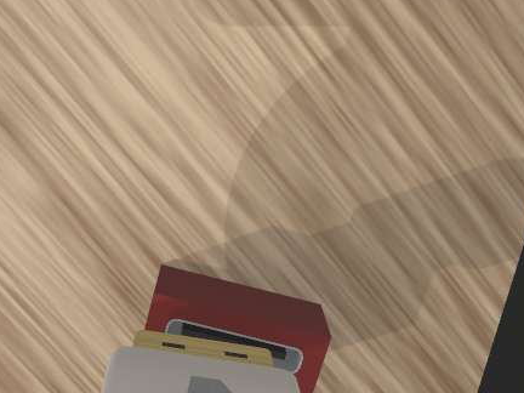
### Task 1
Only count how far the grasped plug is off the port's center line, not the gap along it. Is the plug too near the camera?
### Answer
Yes
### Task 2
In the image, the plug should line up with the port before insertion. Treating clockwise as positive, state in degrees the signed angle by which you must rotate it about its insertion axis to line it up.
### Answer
+4°
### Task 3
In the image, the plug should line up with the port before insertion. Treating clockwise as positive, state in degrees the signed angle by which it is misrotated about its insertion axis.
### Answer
-4°
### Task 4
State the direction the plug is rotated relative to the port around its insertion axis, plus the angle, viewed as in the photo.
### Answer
counterclockwise, 4°
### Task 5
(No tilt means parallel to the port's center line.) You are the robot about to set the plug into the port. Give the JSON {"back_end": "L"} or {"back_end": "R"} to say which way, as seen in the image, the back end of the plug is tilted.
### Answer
{"back_end": "R"}
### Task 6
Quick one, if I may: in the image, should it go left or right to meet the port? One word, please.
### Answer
right
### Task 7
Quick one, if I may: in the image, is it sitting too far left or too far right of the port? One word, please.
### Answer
left
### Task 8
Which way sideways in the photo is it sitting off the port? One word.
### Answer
left
